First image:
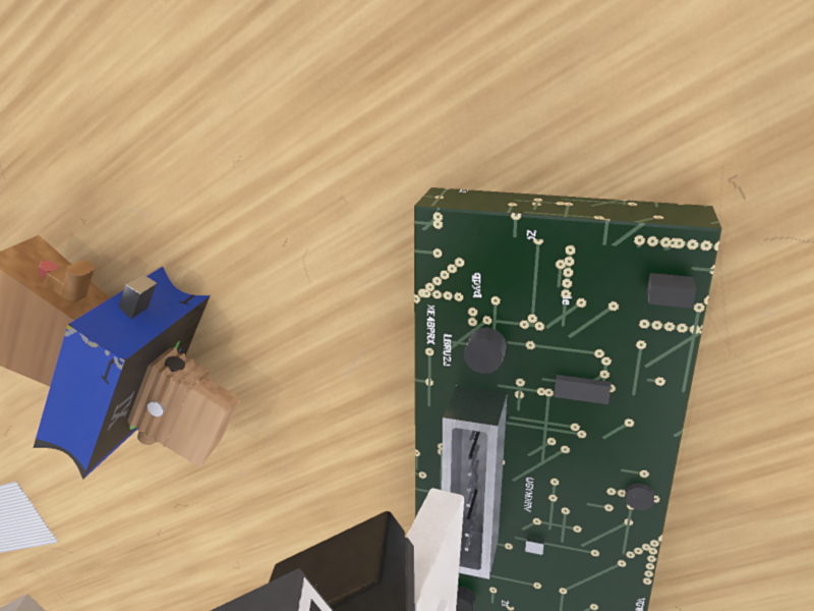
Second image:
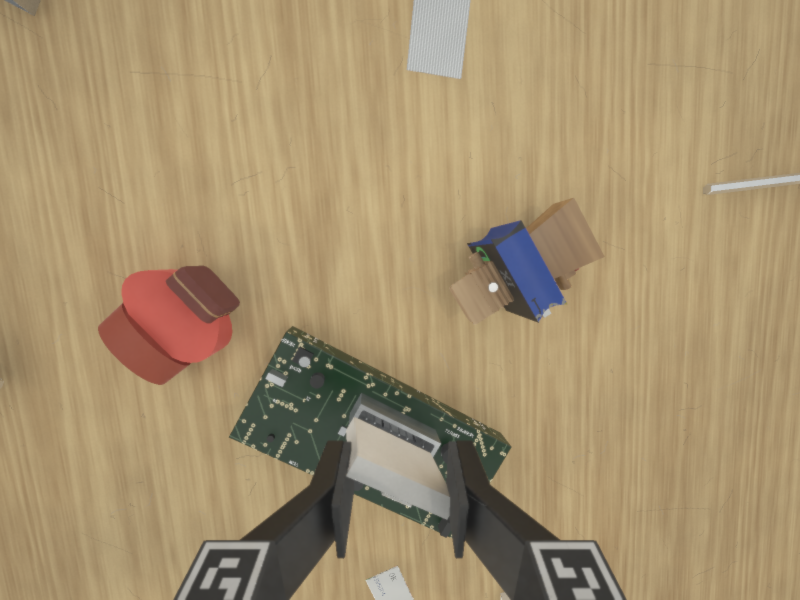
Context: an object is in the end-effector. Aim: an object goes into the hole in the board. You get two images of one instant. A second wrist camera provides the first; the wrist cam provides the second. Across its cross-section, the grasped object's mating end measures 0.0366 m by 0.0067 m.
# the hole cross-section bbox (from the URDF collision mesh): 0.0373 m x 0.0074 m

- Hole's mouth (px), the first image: [467, 502]
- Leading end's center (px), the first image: [442, 567]
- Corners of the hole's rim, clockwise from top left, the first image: [451, 427], [488, 432], [481, 570], [448, 564]
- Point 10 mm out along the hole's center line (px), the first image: [457, 535]
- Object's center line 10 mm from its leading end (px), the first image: [427, 602]
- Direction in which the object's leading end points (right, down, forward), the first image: [0.33, -0.33, 0.88]
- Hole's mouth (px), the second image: [395, 434]
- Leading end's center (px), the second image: [389, 442]
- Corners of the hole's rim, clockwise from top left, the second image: [362, 409], [435, 445], [427, 459], [354, 424]
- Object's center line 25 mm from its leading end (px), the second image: [401, 480]
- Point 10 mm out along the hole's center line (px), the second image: [397, 446]
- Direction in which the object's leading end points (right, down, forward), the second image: [-0.19, -0.10, 0.98]
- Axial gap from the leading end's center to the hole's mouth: 14.0 mm
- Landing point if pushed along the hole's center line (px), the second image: [387, 425]
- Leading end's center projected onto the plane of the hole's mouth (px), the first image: [457, 519]
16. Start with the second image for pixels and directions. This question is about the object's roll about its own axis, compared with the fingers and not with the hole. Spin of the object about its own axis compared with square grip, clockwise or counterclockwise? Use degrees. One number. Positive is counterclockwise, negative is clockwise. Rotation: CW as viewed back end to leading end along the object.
-30.4
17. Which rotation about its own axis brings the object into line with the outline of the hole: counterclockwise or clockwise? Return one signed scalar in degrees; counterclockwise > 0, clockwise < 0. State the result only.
1.1
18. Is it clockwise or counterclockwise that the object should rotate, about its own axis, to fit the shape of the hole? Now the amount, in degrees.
Counterclockwise, 1.1°
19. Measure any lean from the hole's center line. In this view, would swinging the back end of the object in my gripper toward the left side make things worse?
No
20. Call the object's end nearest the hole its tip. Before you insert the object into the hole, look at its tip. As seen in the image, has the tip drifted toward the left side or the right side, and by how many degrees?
The left side, 5.5 degrees
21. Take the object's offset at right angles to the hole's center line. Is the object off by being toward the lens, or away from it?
Toward the lens, 4.8 mm.
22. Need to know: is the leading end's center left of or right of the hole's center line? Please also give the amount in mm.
Left, 3.0 mm
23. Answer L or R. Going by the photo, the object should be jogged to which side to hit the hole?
R
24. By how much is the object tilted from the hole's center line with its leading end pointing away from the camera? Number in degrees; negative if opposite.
0.1
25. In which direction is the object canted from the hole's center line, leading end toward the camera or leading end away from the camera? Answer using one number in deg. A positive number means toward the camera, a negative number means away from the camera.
-0.1
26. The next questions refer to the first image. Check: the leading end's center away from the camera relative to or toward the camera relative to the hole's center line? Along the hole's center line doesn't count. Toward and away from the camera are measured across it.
Away
